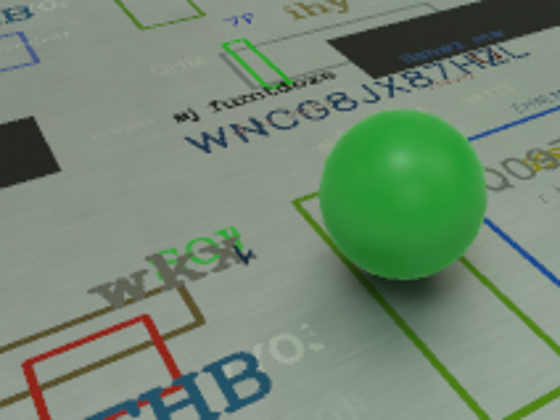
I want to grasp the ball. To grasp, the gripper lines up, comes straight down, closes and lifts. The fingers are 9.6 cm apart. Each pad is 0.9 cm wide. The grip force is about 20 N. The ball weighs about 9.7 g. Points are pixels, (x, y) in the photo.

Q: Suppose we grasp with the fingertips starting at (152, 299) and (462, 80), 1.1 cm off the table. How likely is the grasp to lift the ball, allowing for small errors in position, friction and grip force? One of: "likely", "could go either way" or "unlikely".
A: unlikely
